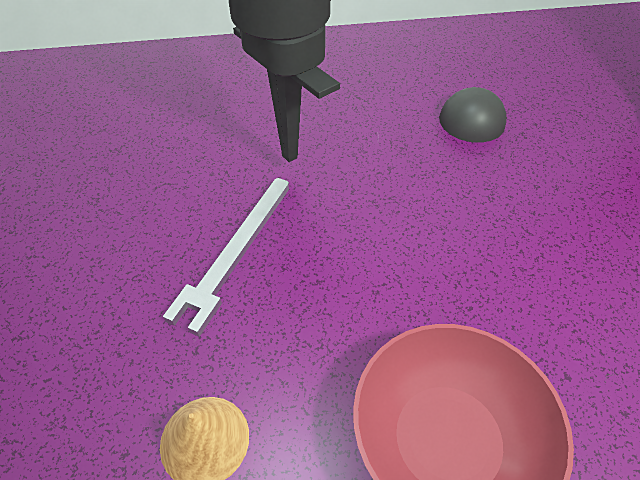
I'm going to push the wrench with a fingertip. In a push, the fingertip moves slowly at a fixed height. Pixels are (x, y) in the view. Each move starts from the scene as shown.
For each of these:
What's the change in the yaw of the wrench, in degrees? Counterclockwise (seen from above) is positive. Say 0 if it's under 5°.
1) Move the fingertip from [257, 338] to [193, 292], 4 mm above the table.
-17
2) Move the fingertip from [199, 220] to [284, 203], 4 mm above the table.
-14
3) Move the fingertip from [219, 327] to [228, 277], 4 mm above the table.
0
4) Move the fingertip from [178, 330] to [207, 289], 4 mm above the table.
0
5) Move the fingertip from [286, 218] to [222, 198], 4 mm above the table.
31
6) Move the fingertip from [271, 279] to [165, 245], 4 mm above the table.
-38
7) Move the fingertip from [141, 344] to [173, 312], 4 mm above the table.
0
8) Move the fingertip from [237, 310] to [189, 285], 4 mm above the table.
-21
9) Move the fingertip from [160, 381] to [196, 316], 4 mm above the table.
0
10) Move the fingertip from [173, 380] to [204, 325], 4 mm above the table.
0
